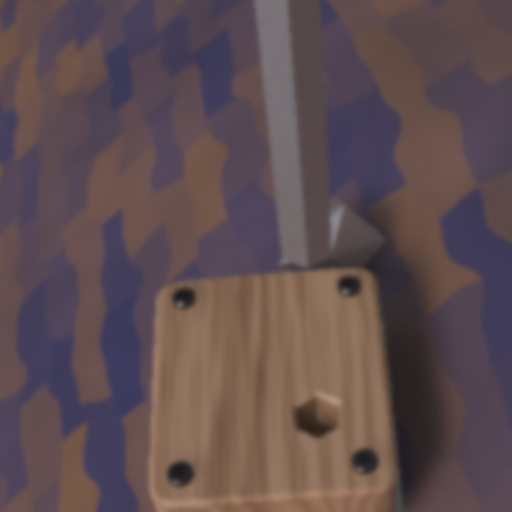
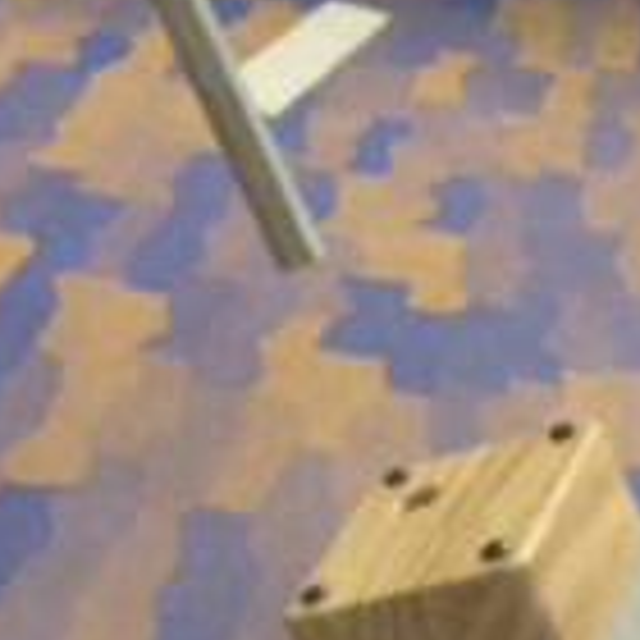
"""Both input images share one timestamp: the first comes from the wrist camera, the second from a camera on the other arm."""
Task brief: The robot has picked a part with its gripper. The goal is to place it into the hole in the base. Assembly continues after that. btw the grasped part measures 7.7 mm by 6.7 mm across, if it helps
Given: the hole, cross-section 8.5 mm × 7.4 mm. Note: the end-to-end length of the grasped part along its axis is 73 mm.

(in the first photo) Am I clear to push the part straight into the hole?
Yes. It's lined up and straight, so slide it straight in.
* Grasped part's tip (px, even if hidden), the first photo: (306, 249)
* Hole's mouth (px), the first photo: (317, 414)
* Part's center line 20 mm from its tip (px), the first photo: (298, 141)
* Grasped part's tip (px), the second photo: (303, 263)
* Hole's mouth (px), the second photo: (416, 499)
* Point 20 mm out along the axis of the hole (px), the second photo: (364, 390)
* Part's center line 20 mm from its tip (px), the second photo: (247, 145)
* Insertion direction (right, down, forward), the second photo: [0.42, 0.87, 0.28]
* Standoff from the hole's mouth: 42.5 mm
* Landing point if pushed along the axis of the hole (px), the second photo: (415, 499)
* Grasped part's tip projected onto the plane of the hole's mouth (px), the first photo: (318, 415)
